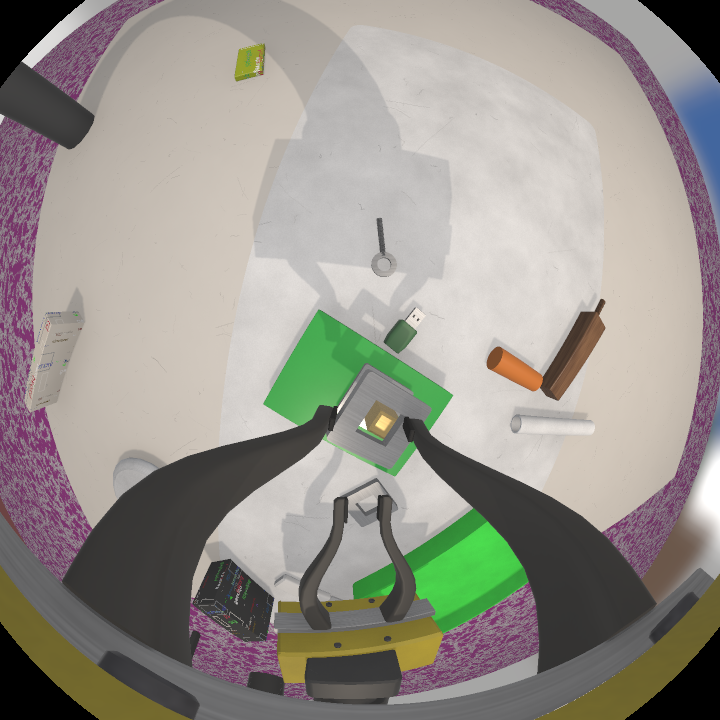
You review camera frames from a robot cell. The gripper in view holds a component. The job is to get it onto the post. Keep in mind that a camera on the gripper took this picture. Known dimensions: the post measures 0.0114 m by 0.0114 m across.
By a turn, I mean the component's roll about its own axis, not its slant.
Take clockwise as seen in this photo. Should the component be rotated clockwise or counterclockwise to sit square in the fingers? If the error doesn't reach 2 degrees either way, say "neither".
Counterclockwise
